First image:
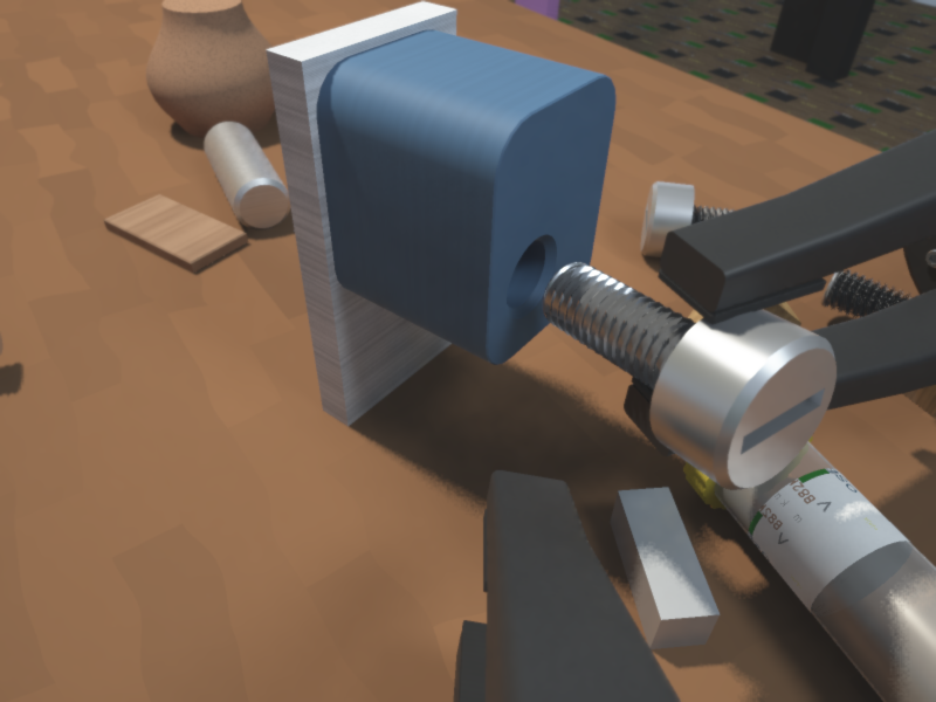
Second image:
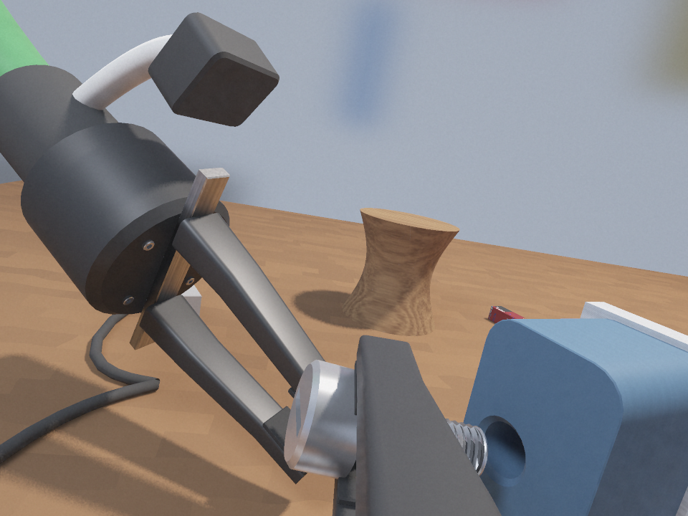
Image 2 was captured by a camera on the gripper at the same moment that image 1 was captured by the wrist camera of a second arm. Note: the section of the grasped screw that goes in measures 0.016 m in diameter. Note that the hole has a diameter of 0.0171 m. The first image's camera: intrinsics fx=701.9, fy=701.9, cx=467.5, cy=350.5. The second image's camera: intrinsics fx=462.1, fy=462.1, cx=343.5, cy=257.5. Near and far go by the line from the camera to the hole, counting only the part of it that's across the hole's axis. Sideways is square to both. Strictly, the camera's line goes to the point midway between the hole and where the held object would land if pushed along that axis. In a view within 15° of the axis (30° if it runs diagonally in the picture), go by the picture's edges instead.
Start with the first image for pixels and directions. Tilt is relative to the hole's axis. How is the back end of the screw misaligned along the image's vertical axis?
Tilted down
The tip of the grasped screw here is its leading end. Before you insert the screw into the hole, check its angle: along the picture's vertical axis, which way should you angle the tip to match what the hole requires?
Down
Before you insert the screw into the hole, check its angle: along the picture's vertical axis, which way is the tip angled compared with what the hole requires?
Up
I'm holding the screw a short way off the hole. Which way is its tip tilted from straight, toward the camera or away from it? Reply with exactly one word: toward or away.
away
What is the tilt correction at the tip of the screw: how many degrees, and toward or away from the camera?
20.8° toward the camera
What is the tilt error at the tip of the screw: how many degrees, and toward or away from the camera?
20.8° away from the camera
